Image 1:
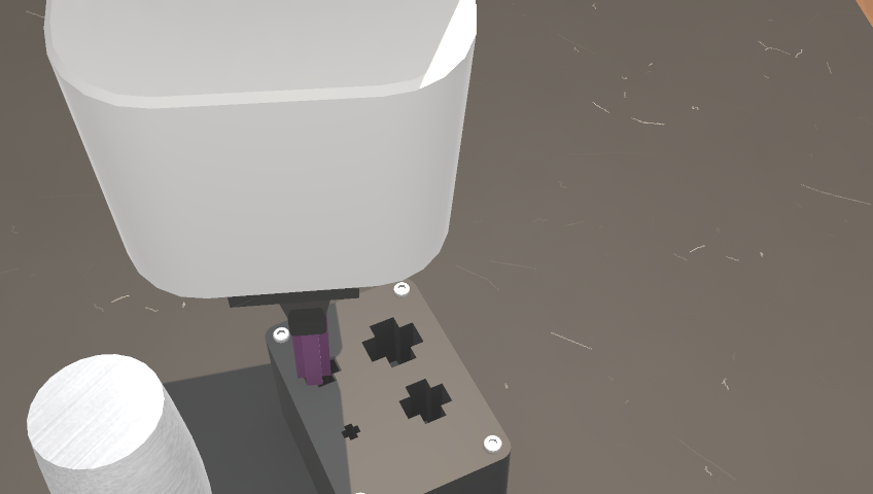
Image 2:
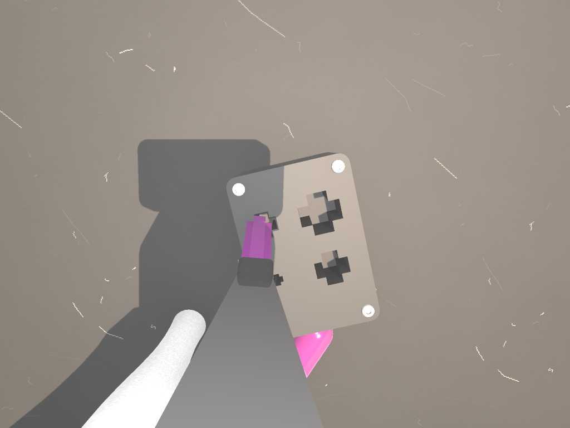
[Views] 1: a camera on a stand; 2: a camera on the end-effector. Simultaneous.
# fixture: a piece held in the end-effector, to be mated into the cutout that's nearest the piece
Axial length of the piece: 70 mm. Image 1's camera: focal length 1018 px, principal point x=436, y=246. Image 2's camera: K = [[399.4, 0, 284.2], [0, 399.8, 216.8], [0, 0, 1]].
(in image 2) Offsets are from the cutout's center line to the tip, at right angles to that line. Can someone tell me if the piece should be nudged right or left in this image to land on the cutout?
It should be nudged right.

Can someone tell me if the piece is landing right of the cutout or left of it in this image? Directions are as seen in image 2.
It's landing left of it.

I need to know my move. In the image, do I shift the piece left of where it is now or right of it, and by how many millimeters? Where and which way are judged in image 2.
Right of it, 2.2 mm

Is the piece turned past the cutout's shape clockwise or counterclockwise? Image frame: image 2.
clockwise

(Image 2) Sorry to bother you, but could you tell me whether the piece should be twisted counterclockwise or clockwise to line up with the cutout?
Counterclockwise

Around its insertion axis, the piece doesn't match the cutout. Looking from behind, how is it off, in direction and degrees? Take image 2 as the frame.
Clockwise by 19°

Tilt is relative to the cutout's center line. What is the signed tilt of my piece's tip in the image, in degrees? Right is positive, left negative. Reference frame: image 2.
-2°

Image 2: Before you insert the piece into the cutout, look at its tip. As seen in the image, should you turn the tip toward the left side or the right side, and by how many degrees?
The right side, 2 degrees

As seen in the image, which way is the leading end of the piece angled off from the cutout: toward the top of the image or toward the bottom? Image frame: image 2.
top

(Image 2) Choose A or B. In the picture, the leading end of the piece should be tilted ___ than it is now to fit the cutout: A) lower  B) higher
A

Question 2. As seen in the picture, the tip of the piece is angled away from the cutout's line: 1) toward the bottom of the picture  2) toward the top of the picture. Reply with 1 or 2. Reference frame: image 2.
2
